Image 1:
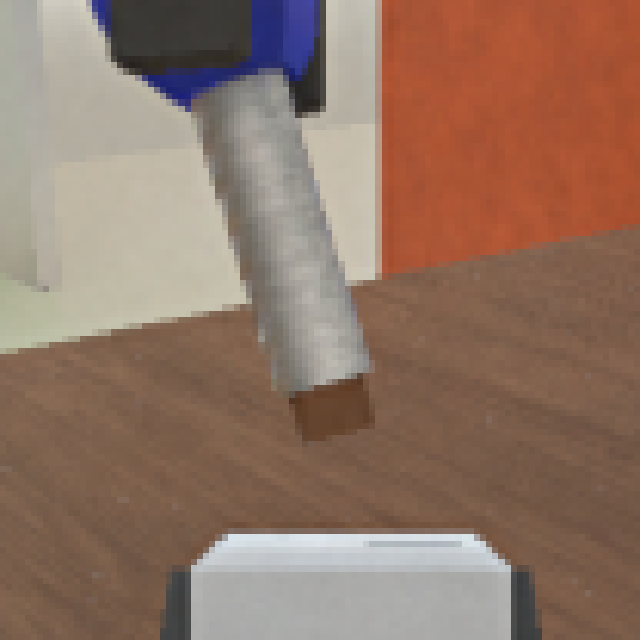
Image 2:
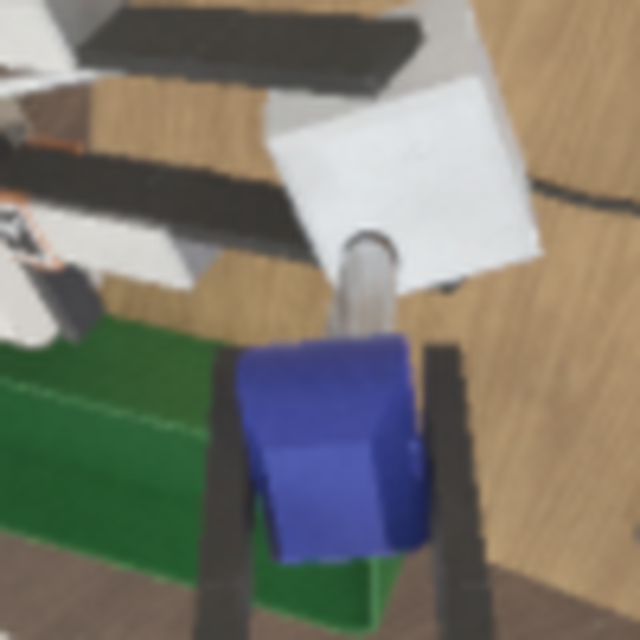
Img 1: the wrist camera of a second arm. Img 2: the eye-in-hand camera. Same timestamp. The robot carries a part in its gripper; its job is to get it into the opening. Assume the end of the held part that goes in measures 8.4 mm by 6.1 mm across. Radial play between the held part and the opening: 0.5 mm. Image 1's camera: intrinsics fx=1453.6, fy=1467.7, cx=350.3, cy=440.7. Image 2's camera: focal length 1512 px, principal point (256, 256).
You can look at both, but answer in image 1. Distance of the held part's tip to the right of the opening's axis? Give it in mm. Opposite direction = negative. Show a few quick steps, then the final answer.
Leading end at (340, 435), opening at (415, 545)
Gap along the axis ≈ 11.6 mm
Pushed straight in, it lands at (340, 543)
Its miss has a component of 74.5 px to the left
Scale that way ≈ 9.34 px/mm
Offset = 74.5 / 9.34 = 8.0 mm
=> -8.0
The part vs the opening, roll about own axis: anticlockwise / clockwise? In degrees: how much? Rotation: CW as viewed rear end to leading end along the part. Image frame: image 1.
10° clockwise
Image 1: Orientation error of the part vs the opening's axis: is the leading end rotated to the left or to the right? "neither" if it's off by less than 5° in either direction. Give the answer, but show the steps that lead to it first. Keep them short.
Leading end at (340, 435)
30 mm back along its center line: (259, 166)
If it were straight, that would be at (340, 154)
The difference has a component of 81.0 px to the left
At about 9.26 px/mm, that's 81.0 / 9.26 = 8.7 mm
Its rear end leans asin(8.7 / 30) = 17° that way, so its leading end points to the right
=> right
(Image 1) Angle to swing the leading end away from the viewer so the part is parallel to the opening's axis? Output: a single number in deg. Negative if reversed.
-1
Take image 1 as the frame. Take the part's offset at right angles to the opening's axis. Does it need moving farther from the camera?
No.
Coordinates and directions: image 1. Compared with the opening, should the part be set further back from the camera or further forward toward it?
Further forward
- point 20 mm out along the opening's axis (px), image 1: (415, 355)
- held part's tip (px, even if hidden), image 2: (372, 262)
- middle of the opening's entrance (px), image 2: (371, 257)
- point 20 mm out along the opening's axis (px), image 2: (376, 349)
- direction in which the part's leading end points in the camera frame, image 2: [0.14, -0.38, 0.91]
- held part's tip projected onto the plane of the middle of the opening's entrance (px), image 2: (369, 211)
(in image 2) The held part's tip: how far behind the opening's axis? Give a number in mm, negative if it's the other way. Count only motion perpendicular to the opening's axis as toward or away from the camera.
-8.3
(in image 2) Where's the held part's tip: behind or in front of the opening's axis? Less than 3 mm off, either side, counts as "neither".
in front
